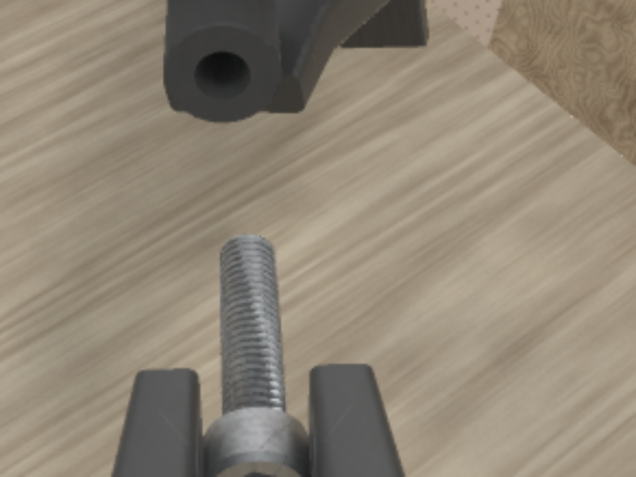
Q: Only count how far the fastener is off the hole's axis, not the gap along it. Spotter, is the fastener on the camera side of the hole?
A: No
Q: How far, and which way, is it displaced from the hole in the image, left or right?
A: 3.0 mm right
